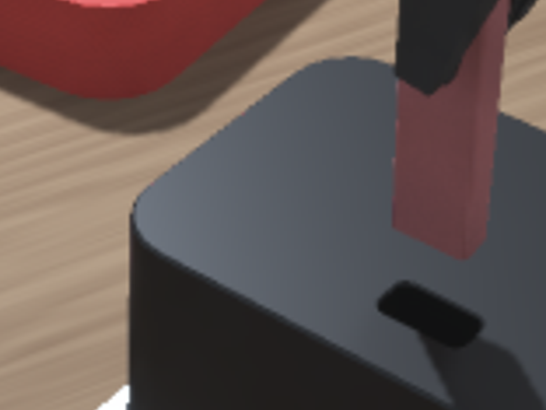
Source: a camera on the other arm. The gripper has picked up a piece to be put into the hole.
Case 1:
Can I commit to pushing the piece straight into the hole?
No. Swing the piece's back end 4° to the right and 7° away from the viewer, pivoting on its tip. Move the piece 0.7 mm to the right and 4.1 mm toward the viewer. Then guide it straight in.
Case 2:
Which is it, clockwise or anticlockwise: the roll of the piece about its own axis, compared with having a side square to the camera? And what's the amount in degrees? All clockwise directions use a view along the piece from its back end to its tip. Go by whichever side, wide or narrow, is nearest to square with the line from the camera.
clockwise, 30°
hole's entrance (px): (430, 313)
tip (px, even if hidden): (438, 234)
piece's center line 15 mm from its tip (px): (444, 146)
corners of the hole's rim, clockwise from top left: (372, 306), (403, 278), (488, 321), (458, 350)
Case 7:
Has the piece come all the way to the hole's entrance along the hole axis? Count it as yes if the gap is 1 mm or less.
no
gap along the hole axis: 9.7 mm
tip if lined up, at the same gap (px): (439, 256)
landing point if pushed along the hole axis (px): (428, 292)
